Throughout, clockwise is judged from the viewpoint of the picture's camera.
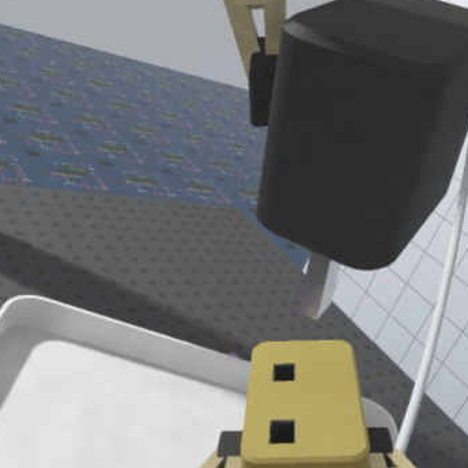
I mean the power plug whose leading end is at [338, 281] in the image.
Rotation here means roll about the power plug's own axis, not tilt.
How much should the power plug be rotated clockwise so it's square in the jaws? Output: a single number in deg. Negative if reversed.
-29
